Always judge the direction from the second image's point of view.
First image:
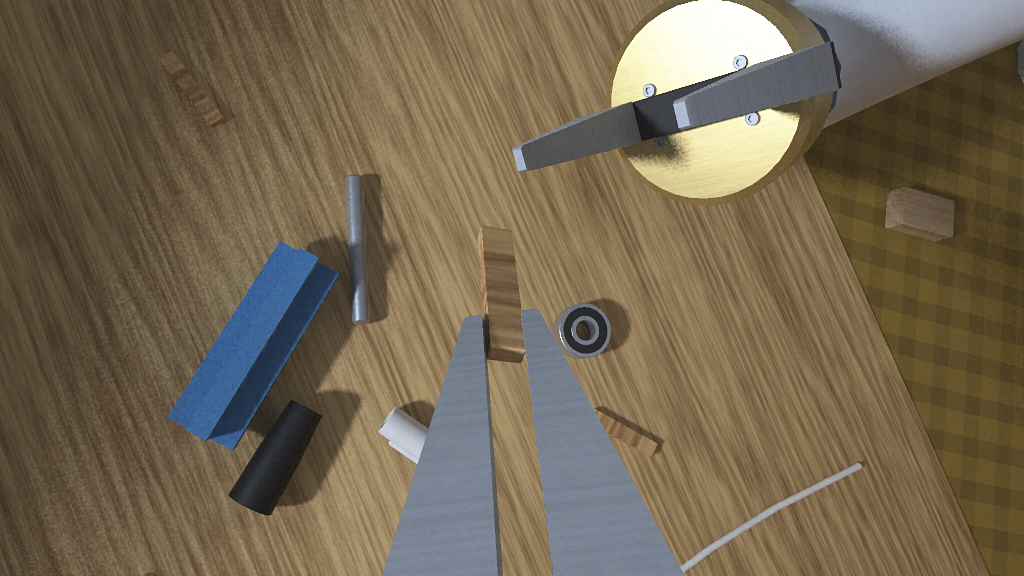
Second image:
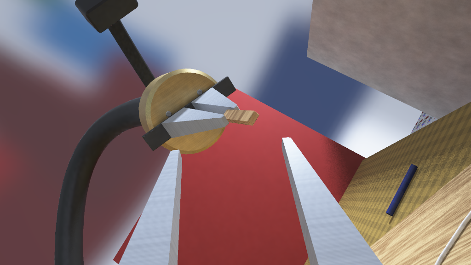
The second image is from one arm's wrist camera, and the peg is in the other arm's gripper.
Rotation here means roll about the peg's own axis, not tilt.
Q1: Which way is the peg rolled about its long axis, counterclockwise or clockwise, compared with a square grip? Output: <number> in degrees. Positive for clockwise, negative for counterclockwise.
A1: -20

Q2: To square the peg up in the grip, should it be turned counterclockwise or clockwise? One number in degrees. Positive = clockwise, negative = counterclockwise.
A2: 20

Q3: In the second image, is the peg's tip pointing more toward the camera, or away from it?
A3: Toward
